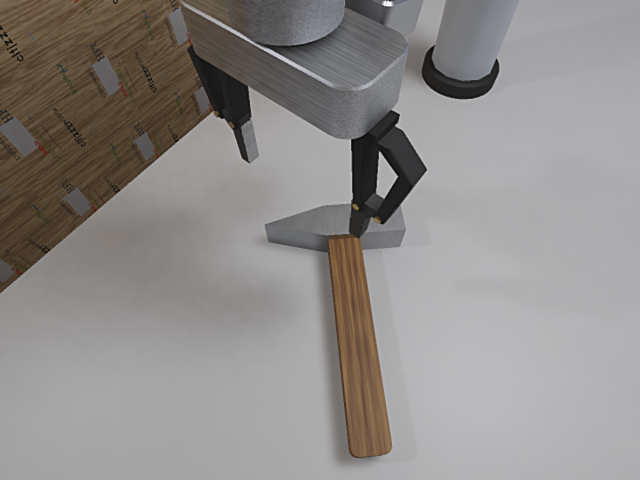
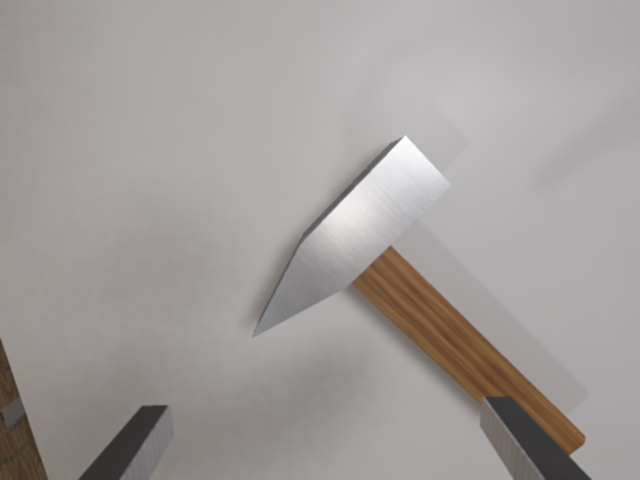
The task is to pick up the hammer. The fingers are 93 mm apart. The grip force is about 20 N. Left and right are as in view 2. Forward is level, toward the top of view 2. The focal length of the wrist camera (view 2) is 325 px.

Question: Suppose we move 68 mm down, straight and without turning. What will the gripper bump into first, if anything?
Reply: Nothing

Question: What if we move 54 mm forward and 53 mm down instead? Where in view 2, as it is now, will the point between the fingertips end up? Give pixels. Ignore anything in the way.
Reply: [324, 215]

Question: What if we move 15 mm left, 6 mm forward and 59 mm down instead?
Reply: [293, 314]

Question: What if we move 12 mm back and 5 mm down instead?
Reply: [325, 435]

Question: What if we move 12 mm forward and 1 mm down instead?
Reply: [326, 378]

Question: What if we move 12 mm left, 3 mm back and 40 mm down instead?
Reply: [296, 353]

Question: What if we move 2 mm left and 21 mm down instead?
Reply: [320, 374]

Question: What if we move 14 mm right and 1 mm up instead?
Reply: [372, 418]
